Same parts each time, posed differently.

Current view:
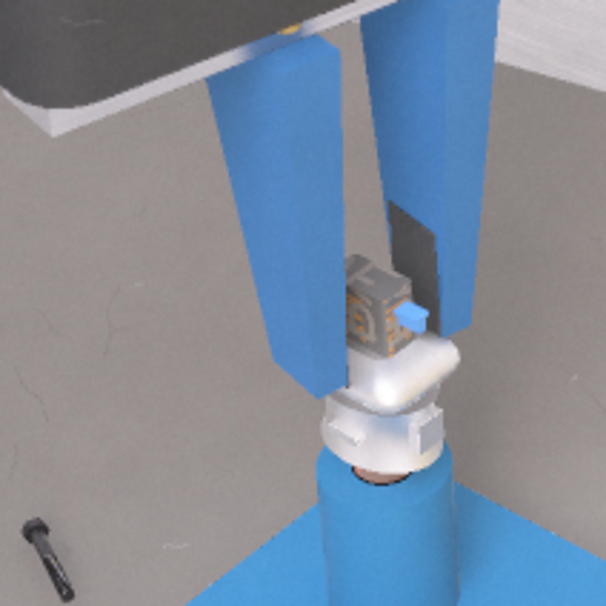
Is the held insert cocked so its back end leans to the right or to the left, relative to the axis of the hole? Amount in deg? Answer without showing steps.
0°
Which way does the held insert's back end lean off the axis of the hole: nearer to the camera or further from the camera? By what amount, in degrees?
0°
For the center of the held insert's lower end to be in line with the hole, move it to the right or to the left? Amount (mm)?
0.0 mm
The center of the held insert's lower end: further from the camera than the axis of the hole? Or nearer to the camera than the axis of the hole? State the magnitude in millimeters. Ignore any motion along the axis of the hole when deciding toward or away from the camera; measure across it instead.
0.0 mm
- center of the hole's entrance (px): (384, 464)
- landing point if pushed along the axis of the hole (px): (384, 464)

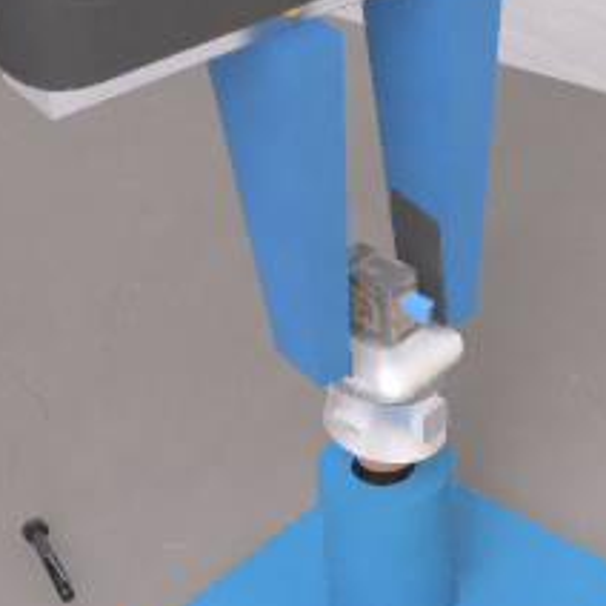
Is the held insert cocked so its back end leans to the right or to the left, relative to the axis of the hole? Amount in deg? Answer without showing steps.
0°
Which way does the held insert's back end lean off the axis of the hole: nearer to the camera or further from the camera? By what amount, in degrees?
nearer, 1°
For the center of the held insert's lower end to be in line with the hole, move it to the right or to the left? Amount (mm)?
left, 0.6 mm
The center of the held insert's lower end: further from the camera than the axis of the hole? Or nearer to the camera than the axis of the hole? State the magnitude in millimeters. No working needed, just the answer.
nearer, 1.4 mm
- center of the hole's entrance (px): (384, 464)
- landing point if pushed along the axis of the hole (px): (387, 468)

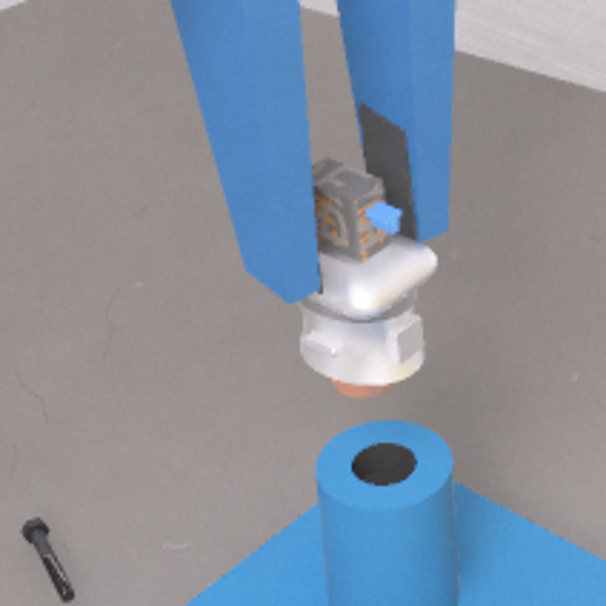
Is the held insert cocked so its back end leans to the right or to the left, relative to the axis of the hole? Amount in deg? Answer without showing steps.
left, 2°
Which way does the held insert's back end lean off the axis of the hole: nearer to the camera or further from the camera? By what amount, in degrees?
further, 2°
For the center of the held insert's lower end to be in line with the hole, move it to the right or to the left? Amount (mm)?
right, 2.2 mm
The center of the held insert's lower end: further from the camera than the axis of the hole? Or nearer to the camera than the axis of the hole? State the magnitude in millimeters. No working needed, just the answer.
nearer, 1.4 mm
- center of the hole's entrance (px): (384, 464)
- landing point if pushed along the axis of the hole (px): (372, 469)

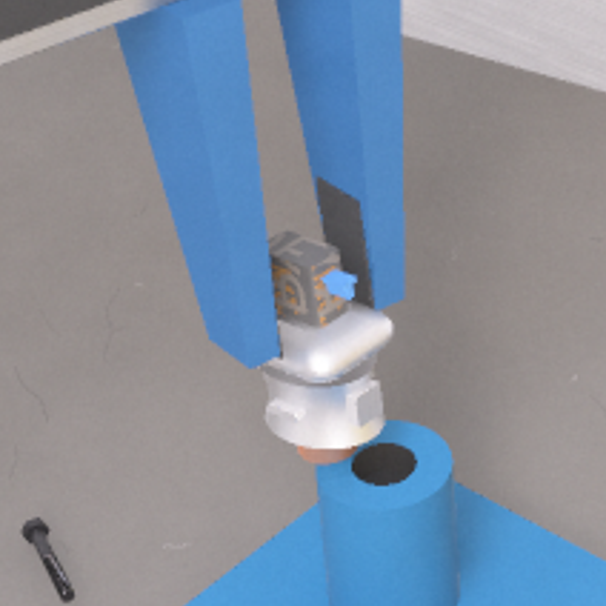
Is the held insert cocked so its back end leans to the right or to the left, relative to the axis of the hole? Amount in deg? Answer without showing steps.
left, 3°
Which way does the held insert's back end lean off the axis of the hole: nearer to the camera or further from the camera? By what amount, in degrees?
further, 6°
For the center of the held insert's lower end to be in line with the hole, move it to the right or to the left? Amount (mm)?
right, 10.0 mm
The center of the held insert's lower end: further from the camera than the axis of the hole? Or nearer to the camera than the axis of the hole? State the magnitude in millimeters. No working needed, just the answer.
further, 5.4 mm
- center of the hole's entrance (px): (384, 464)
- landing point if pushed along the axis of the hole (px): (329, 450)

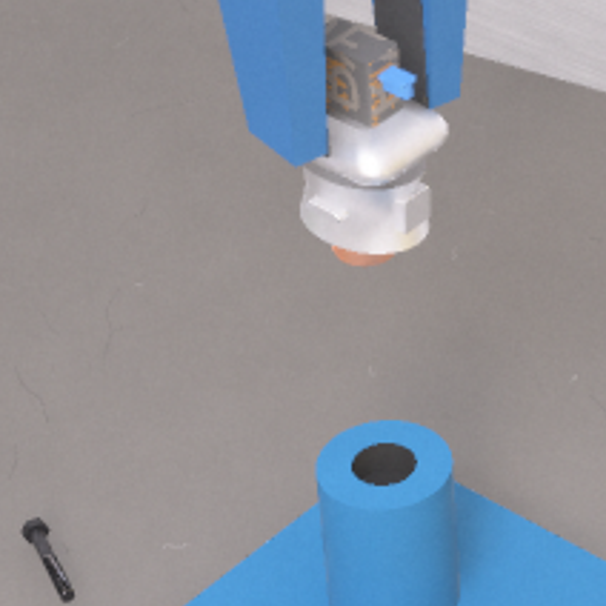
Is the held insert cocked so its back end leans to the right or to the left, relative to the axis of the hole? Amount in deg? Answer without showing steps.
right, 1°
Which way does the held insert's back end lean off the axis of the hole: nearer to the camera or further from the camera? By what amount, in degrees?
nearer, 2°
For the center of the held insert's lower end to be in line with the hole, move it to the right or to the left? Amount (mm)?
right, 0.1 mm
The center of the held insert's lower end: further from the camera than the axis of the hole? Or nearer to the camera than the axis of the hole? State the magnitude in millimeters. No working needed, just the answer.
further, 0.1 mm
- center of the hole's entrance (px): (384, 464)
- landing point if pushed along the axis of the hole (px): (383, 463)

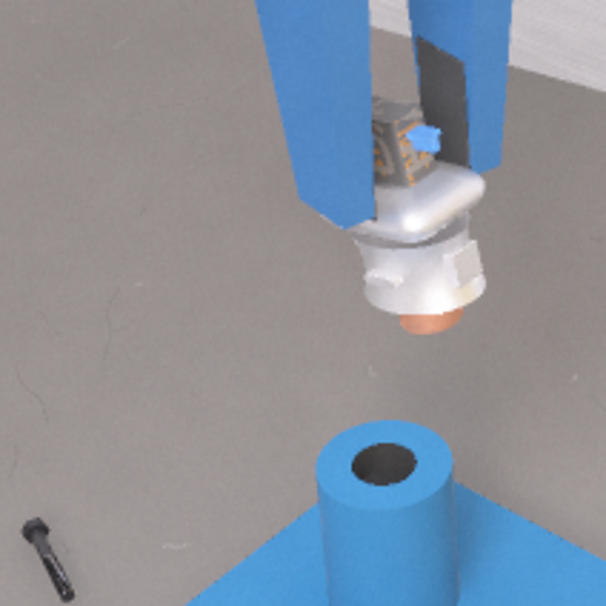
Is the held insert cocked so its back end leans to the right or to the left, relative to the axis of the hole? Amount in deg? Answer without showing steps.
left, 9°
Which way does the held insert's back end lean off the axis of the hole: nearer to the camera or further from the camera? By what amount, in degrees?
further, 9°
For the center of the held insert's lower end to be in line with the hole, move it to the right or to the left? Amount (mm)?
left, 11.0 mm
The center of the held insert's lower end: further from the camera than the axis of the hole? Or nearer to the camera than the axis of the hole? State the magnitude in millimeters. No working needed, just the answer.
further, 7.2 mm
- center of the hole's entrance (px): (384, 464)
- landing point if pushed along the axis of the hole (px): (440, 434)
